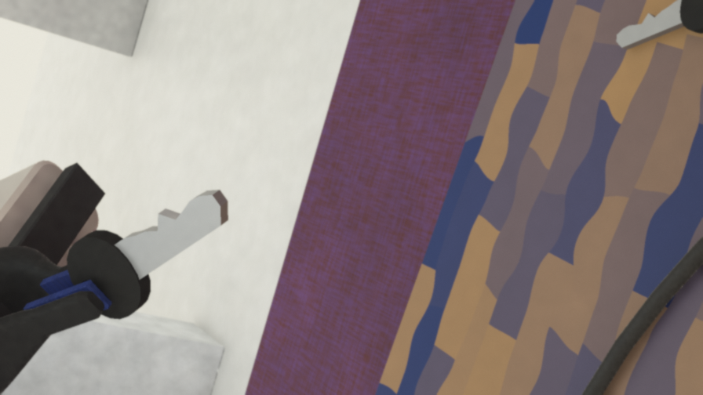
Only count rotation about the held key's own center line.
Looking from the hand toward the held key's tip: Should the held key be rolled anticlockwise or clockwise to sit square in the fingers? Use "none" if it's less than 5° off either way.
clockwise

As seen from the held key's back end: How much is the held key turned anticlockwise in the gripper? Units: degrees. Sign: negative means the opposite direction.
17.6

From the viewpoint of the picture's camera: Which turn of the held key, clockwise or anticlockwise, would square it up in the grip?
anticlockwise

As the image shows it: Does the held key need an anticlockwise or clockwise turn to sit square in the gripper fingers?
anticlockwise
